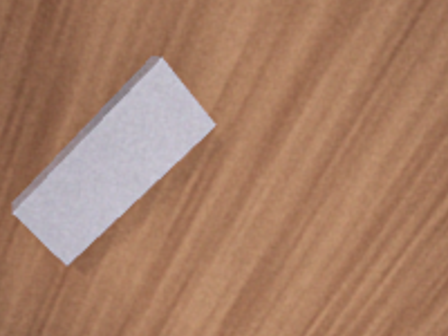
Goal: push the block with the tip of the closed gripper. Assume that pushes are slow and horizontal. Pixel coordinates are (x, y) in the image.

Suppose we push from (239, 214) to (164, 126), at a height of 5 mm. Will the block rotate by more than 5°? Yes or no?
Yes
